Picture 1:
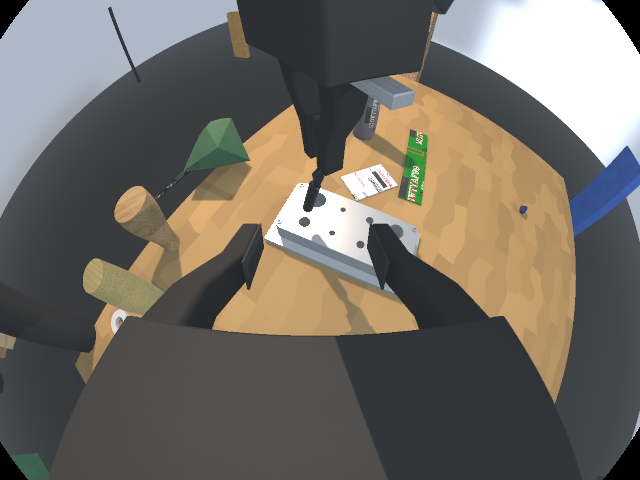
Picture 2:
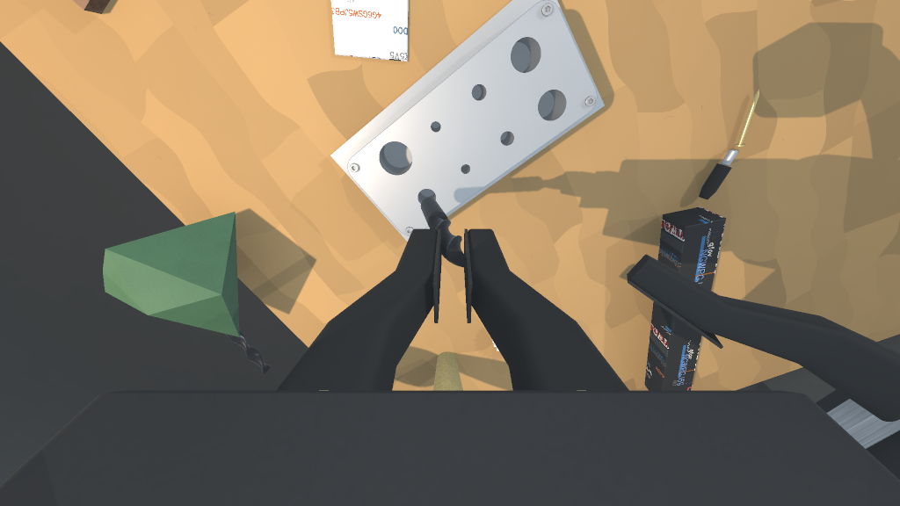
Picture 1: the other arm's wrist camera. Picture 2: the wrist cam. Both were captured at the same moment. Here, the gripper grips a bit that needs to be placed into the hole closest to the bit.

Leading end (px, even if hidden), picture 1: (307, 208)
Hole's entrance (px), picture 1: (304, 221)
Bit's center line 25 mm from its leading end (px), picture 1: (312, 193)
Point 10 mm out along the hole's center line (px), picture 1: (304, 216)
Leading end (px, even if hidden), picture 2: (429, 205)
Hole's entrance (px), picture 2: (426, 197)
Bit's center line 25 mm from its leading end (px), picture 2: (434, 215)
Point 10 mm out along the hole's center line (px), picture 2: (426, 202)
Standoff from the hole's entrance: 24.9 mm
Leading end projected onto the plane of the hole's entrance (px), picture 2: (429, 192)
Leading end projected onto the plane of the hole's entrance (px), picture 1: (308, 221)

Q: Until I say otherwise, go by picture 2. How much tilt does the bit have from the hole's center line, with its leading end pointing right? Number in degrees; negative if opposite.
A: -6.8

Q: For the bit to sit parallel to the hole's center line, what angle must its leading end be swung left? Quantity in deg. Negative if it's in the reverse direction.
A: -6.8

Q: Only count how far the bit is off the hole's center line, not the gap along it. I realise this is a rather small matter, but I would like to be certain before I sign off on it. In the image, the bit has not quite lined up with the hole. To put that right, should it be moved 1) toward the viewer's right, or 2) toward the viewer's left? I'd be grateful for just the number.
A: 2

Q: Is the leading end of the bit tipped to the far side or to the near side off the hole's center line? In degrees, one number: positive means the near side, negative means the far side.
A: -8.1

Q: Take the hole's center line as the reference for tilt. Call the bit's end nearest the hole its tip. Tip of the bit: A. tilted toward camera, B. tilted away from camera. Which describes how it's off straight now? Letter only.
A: B

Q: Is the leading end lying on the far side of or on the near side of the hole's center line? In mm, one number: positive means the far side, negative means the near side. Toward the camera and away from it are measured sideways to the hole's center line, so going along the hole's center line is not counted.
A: -3.2

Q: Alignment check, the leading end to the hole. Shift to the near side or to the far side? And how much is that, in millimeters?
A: 3.2 mm to the far side

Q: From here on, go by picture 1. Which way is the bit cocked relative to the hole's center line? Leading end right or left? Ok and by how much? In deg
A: 9.9° left

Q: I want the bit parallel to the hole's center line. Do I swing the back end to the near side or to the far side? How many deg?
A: 3.7° to the far side

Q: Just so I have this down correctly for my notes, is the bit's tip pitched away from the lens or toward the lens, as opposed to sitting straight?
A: Away

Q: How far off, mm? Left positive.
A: -3.6 mm

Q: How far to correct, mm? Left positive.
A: 3.6 mm
